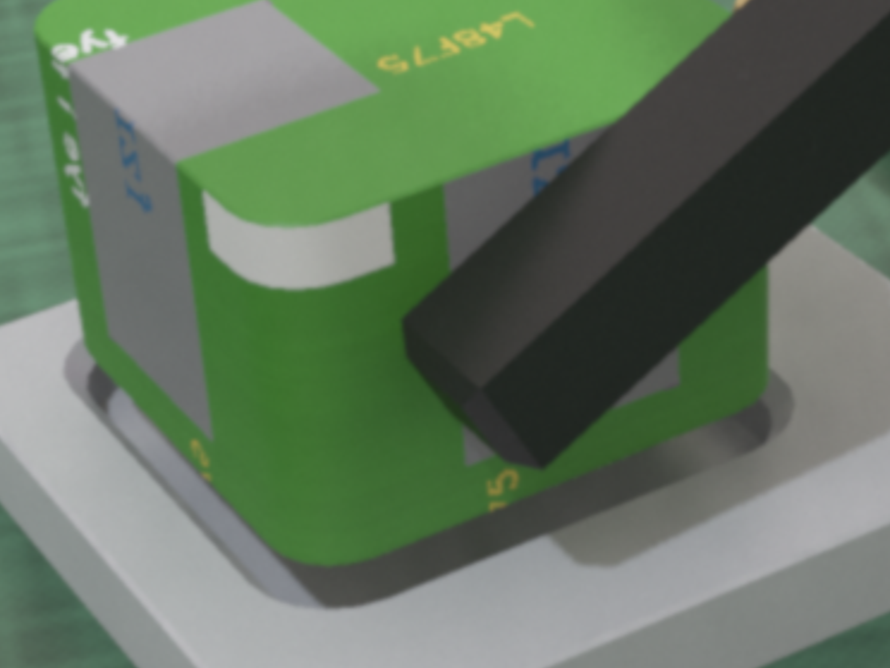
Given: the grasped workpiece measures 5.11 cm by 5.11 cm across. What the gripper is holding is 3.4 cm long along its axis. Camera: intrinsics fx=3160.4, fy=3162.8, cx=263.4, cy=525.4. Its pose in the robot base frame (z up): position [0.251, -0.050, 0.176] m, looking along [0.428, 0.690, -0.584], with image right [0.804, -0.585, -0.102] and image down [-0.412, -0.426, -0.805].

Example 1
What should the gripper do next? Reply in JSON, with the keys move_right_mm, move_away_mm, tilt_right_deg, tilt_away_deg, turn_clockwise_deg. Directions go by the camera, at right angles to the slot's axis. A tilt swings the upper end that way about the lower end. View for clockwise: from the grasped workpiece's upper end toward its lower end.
{"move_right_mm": -0.1, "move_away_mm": 0.1, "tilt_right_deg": 0, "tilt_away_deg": 0, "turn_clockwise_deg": 0}
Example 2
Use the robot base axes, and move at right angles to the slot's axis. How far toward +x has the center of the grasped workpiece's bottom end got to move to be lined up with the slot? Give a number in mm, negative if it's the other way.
0
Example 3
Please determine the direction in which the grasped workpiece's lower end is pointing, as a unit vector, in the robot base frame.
[0.00, 0.00, -1.00]
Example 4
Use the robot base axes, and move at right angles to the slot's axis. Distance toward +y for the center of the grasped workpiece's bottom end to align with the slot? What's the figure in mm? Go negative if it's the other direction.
0
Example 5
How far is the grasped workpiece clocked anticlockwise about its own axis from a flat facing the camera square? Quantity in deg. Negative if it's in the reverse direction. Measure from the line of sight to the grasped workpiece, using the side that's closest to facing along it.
27
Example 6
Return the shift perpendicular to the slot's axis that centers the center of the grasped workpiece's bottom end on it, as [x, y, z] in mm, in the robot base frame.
[0.0, 0.1, 0.0]
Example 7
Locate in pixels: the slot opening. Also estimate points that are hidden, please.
[418, 381]
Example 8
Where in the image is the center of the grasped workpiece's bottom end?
[417, 357]
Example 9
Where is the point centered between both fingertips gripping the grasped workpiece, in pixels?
[275, 247]
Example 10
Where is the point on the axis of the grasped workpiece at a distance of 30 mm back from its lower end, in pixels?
[392, 74]
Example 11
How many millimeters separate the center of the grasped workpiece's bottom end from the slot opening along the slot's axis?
3 mm
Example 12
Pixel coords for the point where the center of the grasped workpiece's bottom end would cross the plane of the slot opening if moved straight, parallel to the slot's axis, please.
[419, 381]
